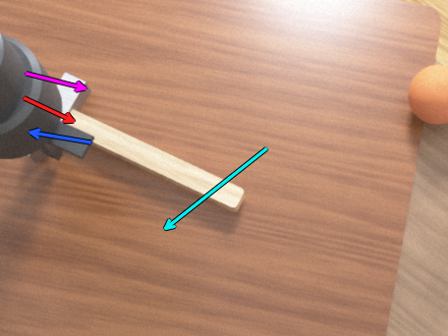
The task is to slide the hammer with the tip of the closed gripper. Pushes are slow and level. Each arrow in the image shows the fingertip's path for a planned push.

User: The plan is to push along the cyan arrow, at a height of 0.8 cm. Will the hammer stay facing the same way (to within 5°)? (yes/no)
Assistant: no
